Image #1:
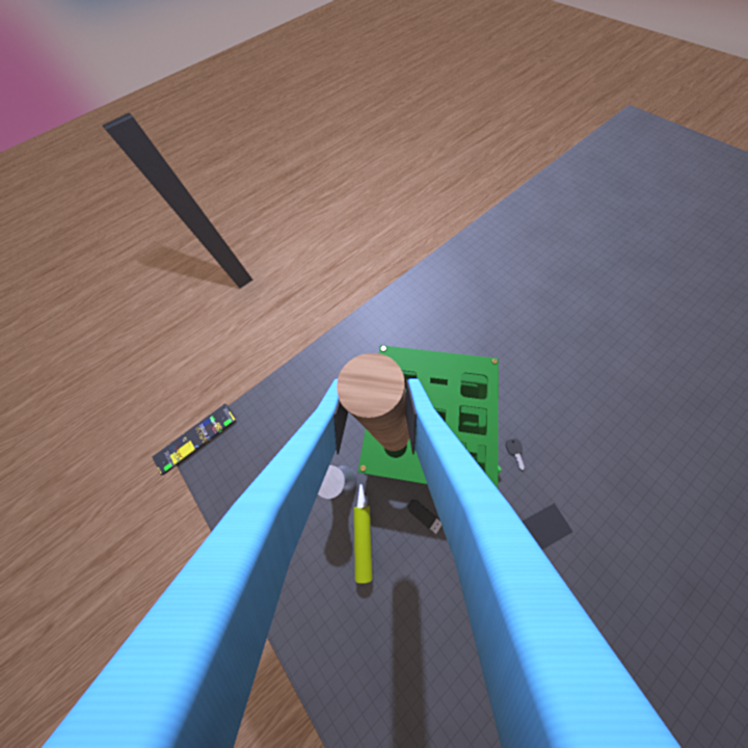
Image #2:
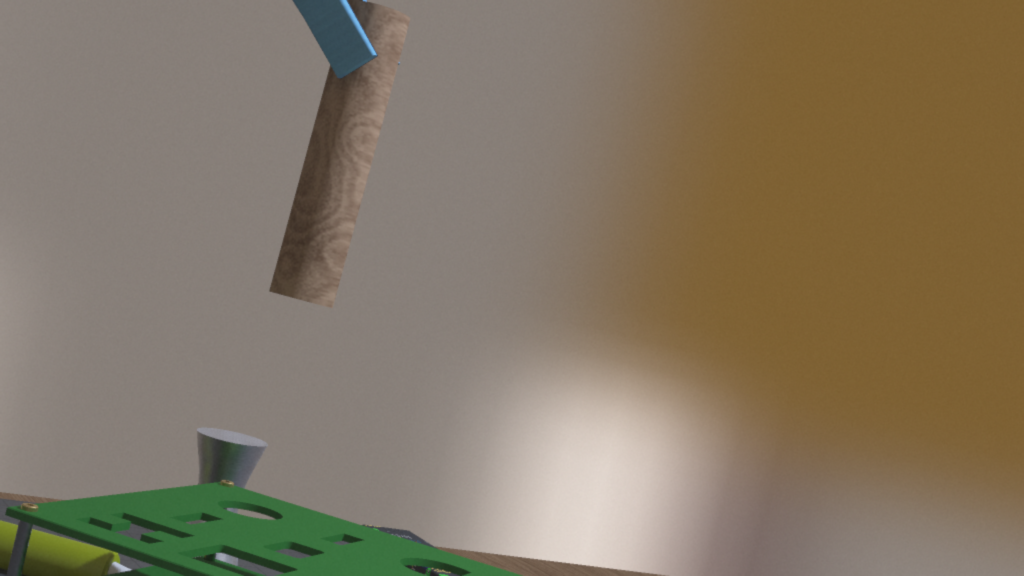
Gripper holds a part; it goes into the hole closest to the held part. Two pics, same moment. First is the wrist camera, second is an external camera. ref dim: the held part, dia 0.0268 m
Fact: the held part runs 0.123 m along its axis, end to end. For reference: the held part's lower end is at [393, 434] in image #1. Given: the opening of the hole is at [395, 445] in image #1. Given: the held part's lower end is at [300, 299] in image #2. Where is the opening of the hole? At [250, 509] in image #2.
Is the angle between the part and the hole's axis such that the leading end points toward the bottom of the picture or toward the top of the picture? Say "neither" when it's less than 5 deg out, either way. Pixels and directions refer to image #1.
neither

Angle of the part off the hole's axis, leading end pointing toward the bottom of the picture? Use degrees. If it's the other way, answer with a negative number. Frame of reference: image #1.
1

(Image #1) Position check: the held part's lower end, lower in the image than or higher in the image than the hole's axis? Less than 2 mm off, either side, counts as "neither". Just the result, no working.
neither
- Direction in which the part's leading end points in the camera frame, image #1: [0.12, 0.35, 0.93]
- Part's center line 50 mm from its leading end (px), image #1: [387, 422]
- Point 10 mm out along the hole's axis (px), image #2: [255, 486]
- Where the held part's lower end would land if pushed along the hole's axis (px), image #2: [251, 509]

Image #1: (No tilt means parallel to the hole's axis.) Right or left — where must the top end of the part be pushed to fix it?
It must be pushed to the right.

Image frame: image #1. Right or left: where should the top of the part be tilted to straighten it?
right
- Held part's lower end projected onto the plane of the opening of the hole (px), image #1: [394, 445]
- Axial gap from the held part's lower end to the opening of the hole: 88.9 mm

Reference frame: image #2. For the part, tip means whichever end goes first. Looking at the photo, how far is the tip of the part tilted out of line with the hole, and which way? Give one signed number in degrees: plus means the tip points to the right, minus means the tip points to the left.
-2°

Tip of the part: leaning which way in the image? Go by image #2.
Left
